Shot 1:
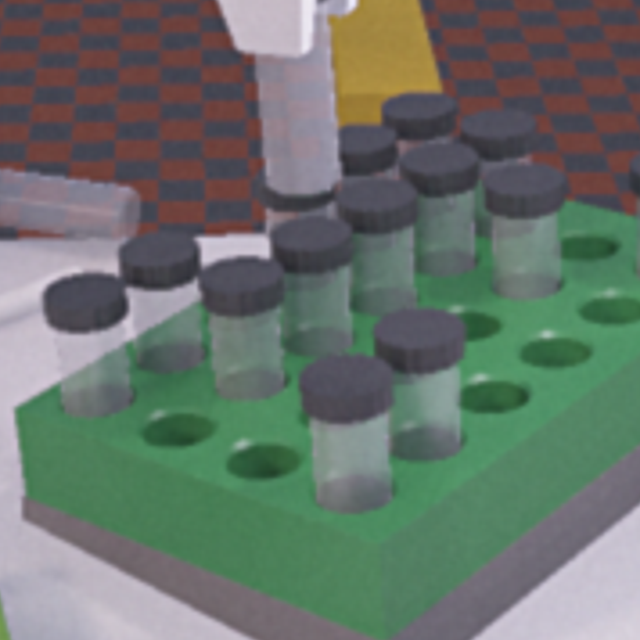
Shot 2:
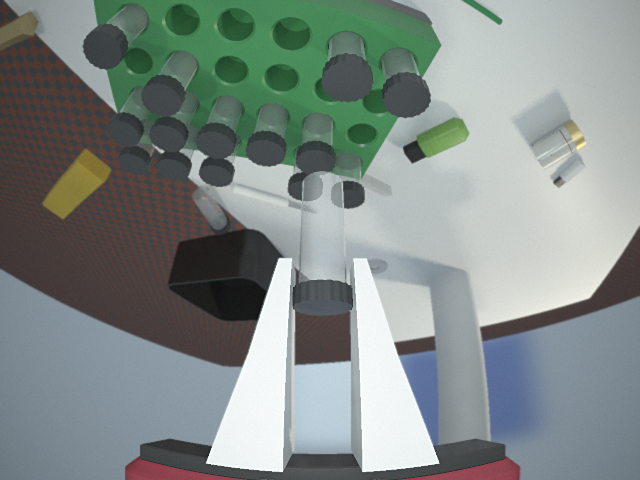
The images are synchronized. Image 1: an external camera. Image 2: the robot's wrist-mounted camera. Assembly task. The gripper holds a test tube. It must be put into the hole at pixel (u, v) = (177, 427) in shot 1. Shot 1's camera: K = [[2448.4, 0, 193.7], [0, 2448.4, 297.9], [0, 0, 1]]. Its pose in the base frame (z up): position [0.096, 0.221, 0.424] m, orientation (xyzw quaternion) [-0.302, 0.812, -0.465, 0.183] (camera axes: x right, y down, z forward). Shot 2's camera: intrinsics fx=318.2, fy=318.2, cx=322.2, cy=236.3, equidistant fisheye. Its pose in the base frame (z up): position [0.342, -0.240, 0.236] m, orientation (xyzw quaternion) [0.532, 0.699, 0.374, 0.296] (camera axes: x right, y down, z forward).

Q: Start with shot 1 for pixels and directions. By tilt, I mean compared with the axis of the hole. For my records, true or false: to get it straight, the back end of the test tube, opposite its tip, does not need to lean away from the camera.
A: False
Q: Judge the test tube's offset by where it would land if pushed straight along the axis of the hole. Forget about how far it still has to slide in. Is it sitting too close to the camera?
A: No
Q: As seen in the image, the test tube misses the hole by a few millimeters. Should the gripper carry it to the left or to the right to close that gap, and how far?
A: To the left, 38.5 mm
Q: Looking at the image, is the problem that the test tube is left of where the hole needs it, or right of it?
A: It's right of it.
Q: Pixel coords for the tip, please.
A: [303, 181]
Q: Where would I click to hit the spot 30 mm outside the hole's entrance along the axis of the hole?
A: [167, 327]
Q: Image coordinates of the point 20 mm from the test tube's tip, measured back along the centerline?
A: [297, 110]
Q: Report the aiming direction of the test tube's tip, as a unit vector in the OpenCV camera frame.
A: [0.10, 0.87, 0.48]
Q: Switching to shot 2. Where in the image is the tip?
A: [322, 182]
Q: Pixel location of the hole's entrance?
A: [361, 135]
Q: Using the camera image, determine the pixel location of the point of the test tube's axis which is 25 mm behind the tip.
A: [322, 229]
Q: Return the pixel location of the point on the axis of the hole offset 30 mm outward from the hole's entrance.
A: [363, 169]
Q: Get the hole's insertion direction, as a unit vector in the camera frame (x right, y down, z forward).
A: [0.04, -0.88, 0.46]
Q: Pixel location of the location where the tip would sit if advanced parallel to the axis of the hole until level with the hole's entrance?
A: [327, 97]
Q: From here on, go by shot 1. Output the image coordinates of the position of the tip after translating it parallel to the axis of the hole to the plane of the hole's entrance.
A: [320, 403]
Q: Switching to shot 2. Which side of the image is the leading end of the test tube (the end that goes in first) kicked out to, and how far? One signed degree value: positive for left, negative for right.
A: 2°
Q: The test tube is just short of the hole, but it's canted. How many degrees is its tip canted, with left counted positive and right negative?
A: +2°
